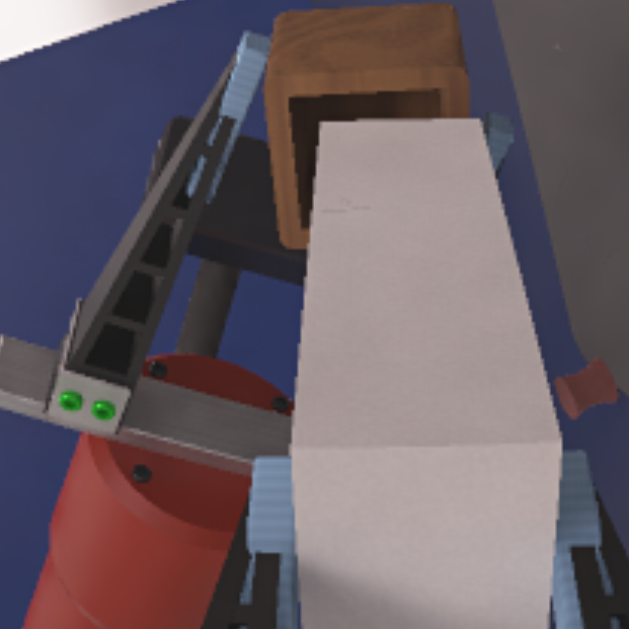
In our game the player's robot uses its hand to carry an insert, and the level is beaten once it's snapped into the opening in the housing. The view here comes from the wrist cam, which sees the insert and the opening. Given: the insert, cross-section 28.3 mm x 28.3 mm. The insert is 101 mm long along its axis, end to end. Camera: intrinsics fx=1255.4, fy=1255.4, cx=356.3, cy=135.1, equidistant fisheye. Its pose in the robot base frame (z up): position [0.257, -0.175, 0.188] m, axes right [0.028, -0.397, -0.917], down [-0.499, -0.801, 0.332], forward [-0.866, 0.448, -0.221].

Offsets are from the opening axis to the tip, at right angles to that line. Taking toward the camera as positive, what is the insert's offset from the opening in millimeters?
-2.2 mm
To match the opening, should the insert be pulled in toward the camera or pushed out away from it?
Pulled in
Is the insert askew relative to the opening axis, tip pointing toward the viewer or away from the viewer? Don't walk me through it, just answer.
Away
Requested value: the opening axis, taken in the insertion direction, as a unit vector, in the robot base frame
[-0.53, 0.77, -0.36]
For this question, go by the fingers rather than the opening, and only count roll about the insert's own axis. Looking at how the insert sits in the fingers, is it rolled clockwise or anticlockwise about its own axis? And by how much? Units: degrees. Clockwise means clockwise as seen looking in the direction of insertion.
0°
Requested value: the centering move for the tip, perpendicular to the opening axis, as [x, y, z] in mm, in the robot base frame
[1.6, 3.2, 4.6]
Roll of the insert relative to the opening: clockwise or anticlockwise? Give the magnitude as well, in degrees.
Clockwise, 2°
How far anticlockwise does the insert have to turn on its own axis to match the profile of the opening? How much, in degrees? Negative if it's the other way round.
2
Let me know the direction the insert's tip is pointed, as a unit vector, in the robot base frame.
[-0.64, 0.69, -0.33]
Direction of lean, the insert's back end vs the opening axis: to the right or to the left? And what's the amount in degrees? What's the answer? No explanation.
0°
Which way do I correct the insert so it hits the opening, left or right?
left
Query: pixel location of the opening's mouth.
(370, 161)
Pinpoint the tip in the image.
(401, 193)
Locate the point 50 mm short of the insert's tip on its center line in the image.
(410, 327)
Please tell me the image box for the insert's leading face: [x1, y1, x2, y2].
[320, 118, 479, 265]
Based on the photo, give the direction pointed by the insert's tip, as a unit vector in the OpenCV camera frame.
[0.00, -0.34, 0.94]
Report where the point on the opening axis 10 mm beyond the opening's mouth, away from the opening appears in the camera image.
(371, 188)
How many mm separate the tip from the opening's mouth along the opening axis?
8.3 mm
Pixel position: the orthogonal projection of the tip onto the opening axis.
(371, 183)
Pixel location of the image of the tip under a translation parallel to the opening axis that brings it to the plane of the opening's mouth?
(400, 171)
